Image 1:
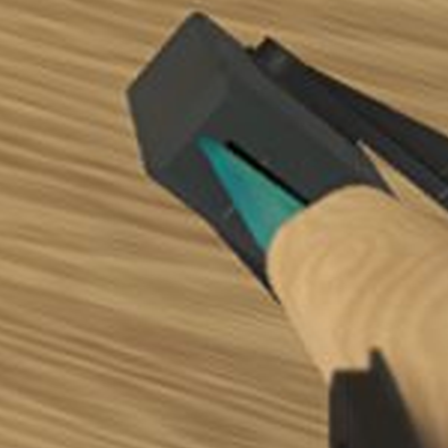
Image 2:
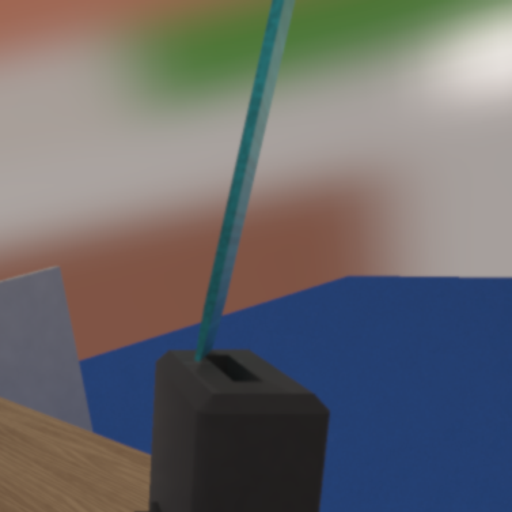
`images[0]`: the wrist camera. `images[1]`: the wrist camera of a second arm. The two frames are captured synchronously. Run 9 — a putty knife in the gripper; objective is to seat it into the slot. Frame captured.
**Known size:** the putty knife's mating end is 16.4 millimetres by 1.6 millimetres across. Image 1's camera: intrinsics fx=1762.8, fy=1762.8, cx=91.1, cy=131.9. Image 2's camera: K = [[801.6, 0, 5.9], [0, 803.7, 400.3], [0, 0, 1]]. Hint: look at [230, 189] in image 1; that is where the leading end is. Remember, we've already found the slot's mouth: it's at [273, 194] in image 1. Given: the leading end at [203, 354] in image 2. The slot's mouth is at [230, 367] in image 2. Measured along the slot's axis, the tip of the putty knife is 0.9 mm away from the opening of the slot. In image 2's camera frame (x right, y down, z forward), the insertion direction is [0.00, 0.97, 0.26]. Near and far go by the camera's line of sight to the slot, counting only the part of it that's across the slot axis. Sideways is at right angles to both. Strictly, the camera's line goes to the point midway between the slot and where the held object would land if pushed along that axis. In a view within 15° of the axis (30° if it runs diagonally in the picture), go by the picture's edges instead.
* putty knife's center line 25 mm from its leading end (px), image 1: [276, 227]
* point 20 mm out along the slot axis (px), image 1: [296, 245]
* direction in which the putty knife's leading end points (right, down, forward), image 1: [-0.14, -0.15, 0.98]
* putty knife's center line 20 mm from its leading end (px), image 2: [232, 227]
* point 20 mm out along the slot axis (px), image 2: [240, 234]
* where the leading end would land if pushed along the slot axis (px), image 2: [203, 360]
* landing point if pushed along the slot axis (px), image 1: [229, 187]

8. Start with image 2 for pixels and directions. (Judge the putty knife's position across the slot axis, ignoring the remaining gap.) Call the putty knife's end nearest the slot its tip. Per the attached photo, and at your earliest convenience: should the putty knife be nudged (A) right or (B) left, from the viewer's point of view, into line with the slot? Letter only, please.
A

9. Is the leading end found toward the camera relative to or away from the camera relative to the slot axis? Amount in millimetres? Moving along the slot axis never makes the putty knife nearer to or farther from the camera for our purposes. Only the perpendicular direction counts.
4 mm away

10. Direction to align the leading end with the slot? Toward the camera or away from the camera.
toward

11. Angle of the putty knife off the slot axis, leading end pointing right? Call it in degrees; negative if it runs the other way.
-9

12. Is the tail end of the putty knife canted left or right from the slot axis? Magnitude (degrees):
9° right

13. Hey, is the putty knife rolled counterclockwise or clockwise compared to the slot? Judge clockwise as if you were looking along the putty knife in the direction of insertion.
clockwise

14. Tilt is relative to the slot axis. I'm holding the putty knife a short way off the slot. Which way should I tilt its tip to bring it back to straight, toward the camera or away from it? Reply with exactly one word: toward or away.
away

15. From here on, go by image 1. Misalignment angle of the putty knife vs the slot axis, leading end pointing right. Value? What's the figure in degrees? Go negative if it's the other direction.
-8

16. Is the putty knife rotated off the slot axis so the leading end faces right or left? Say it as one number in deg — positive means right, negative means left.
-8
